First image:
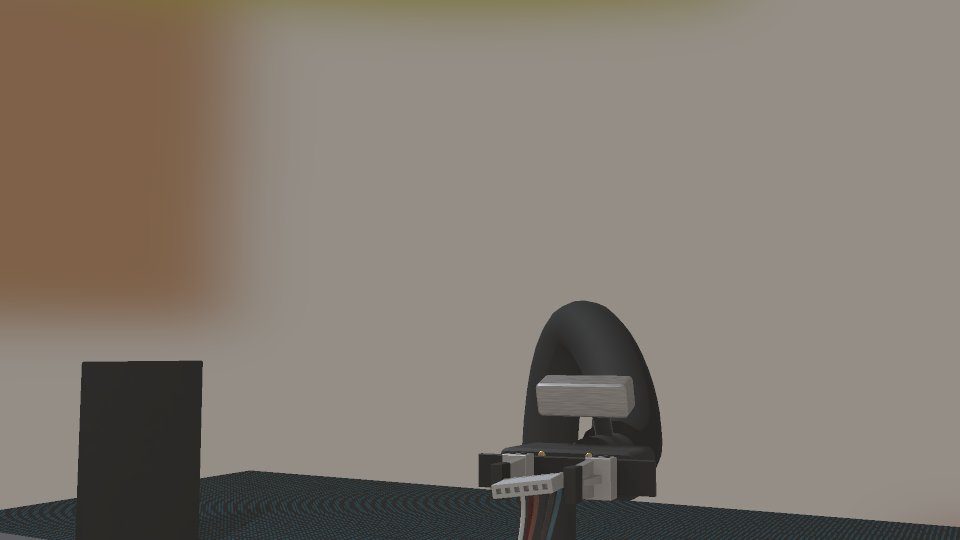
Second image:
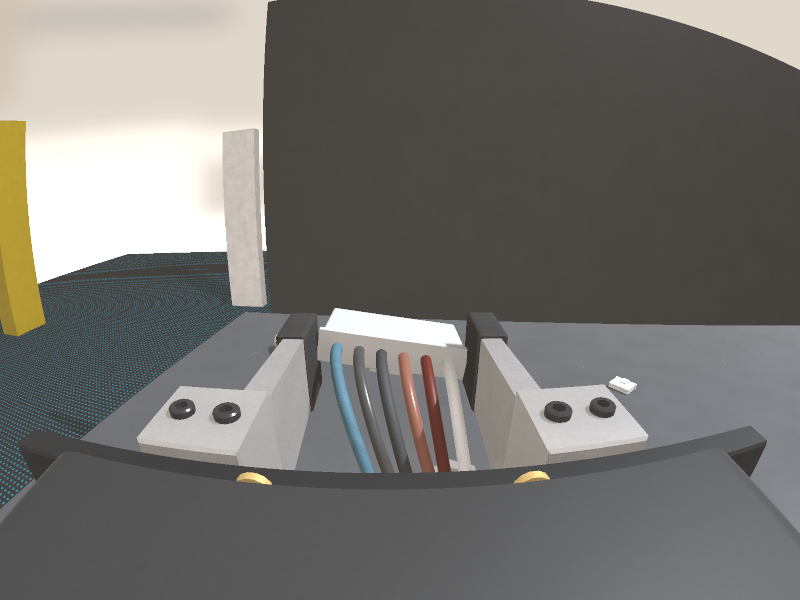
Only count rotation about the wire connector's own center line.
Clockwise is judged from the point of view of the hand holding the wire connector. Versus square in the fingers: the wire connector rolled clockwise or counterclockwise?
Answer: Clockwise
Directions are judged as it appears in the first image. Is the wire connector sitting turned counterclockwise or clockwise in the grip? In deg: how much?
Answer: Counterclockwise, 8.5°
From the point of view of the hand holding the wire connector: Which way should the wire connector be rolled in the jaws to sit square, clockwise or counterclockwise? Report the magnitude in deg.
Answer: Counterclockwise, 8.5°
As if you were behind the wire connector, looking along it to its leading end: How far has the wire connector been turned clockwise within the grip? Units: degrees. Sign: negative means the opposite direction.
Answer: 8.5
